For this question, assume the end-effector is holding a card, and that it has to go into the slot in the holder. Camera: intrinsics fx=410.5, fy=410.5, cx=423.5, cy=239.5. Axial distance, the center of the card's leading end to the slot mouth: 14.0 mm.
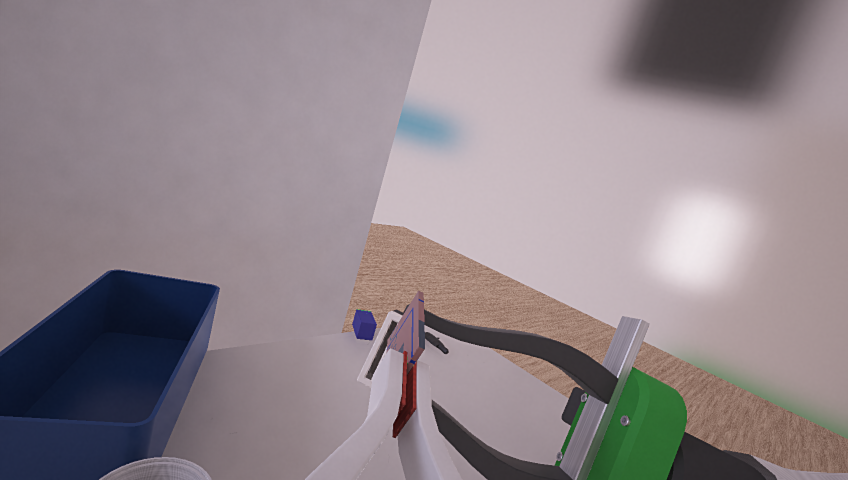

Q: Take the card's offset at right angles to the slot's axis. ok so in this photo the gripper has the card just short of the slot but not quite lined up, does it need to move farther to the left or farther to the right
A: farther to the left
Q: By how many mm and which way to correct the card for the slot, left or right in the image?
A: 10 mm left
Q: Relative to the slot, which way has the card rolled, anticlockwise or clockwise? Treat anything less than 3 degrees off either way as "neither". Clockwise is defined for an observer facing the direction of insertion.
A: clockwise
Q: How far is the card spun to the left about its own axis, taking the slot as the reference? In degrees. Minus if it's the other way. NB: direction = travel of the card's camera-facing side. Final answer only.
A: -4
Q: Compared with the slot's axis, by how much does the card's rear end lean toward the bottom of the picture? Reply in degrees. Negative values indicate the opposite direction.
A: +31
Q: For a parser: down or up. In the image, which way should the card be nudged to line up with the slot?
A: down
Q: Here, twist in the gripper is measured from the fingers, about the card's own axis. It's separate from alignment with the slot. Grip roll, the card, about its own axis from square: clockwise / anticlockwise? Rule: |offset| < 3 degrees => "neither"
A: neither
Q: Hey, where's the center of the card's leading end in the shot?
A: [405, 316]
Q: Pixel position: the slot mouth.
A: [381, 350]
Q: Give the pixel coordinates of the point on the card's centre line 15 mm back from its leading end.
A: [404, 341]
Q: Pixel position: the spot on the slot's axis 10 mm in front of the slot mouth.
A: [378, 353]
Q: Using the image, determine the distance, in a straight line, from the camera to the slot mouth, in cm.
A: 16.9 cm
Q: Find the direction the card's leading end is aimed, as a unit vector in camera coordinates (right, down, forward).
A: [-0.02, -0.39, 0.92]
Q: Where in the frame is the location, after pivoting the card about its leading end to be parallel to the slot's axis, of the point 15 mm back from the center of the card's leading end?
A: [403, 318]
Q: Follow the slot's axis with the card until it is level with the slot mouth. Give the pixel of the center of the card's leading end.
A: [406, 315]
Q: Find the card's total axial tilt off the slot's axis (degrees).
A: 31 degrees
